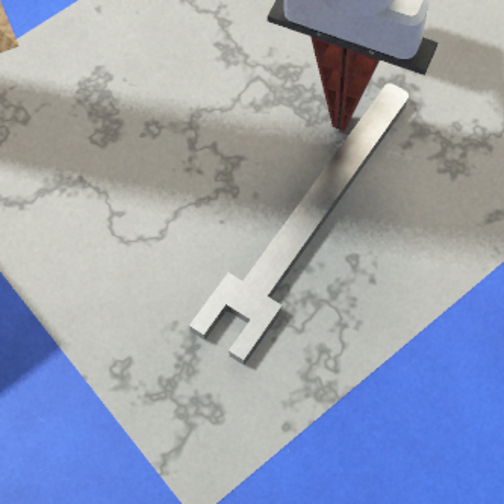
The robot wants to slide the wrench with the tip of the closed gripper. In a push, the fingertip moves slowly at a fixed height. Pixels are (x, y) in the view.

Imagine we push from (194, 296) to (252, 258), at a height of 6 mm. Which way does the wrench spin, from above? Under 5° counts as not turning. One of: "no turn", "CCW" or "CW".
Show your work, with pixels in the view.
In the view, it goes mostly right.
The center of mass is at (304, 222).
The push's line passes through the center of mass.
Pushing right, through the center of mass, slides it with almost no turn.
Answer: no turn
